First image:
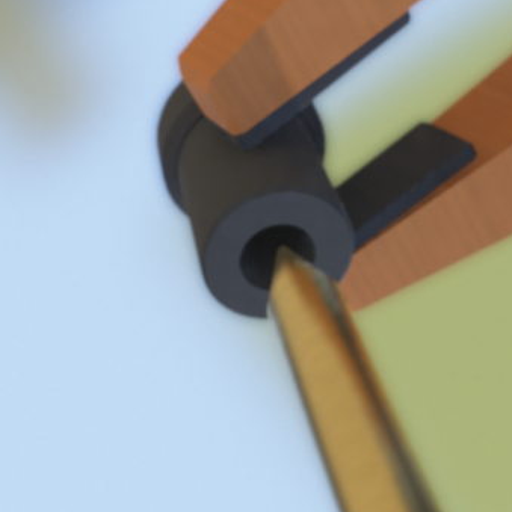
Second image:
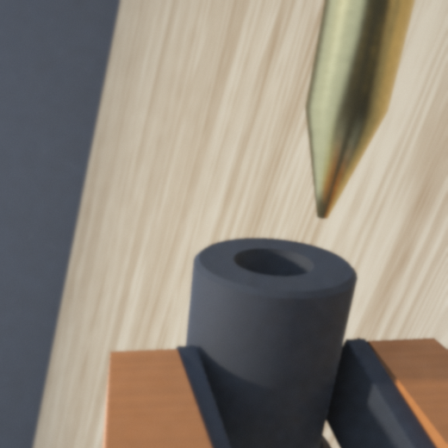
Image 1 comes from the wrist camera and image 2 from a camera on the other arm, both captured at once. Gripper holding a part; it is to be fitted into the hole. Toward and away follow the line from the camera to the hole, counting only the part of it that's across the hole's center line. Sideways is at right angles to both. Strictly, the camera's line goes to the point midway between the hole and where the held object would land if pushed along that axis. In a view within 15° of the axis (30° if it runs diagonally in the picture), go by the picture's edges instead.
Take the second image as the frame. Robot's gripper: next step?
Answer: Move the part 0.0030 m left. Then guide it straight in.
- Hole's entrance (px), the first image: (277,258)
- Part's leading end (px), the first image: (282,250)
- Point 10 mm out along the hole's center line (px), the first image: (301,328)
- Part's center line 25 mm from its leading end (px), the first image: (368,461)
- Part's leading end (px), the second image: (322,217)
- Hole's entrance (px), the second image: (272,261)
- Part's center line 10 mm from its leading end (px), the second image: (352,75)
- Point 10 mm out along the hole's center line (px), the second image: (292,132)
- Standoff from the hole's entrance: 0.0039 m
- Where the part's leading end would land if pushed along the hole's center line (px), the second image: (313,265)
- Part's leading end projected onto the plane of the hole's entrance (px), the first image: (273,225)
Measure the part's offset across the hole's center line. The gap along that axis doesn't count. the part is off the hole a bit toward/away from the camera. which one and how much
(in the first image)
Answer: toward, 2.9 mm
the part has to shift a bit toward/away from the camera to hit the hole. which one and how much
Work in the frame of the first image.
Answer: away, 2.9 mm
